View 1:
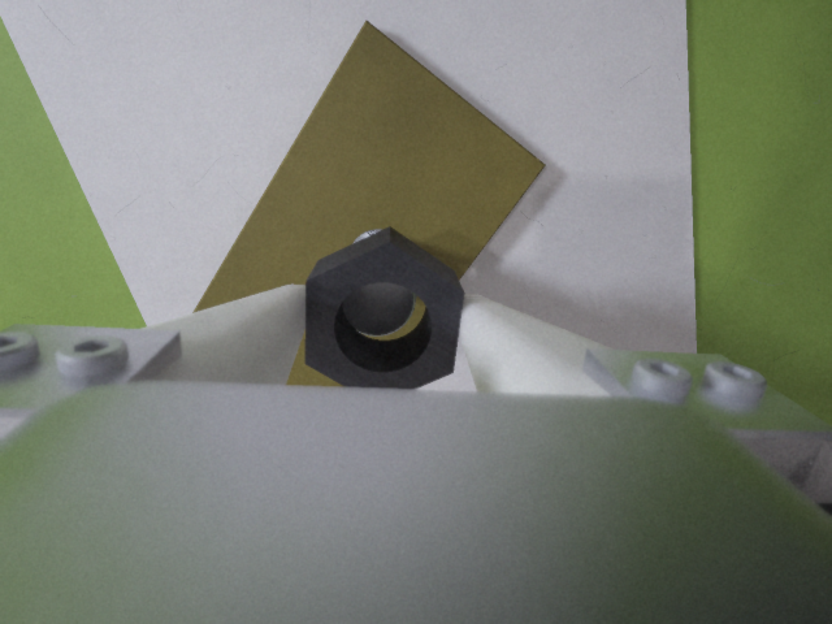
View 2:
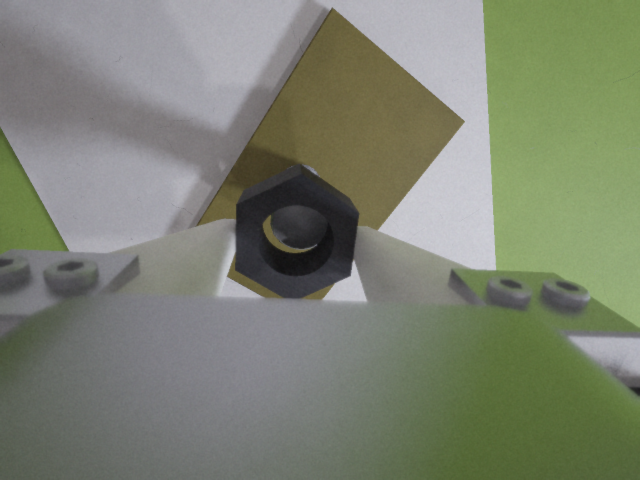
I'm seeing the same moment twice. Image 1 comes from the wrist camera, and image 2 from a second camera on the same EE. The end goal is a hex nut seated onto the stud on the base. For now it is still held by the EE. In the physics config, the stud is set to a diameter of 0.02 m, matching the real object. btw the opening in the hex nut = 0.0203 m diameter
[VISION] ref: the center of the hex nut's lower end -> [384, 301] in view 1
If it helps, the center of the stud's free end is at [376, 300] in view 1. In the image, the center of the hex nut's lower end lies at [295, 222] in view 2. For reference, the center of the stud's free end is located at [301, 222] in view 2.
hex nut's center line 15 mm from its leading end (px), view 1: [383, 325]
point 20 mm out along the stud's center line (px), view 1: [375, 331]
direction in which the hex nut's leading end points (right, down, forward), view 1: [-0.05, -0.35, 0.93]
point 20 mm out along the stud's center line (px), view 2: [302, 247]
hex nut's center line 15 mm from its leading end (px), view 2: [296, 239]
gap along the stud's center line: 0.6 mm
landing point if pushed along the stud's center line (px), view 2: [295, 222]
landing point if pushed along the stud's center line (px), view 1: [384, 301]
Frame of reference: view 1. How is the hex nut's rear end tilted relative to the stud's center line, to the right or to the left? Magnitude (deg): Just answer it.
left, 1°
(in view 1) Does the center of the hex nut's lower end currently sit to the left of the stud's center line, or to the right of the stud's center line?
right
